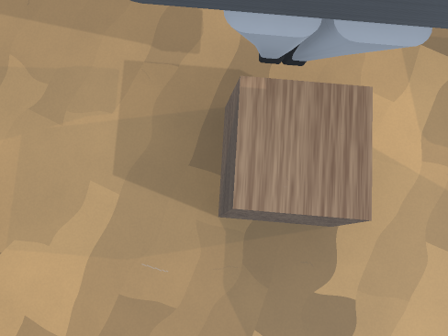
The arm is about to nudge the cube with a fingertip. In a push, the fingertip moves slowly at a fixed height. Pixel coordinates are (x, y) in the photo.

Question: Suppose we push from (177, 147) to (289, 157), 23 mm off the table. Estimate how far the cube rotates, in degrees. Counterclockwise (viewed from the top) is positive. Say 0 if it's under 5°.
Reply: 0
